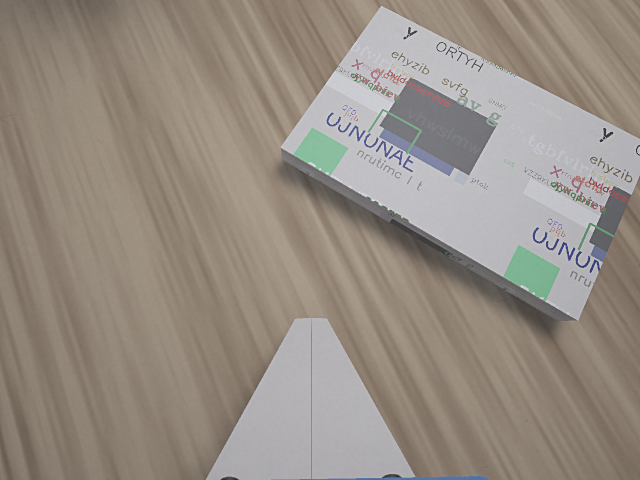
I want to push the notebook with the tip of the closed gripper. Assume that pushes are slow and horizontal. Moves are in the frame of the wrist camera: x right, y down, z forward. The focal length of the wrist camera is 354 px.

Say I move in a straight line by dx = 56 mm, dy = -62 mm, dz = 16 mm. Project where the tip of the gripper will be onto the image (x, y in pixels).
[434, 179]

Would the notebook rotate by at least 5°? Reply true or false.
false
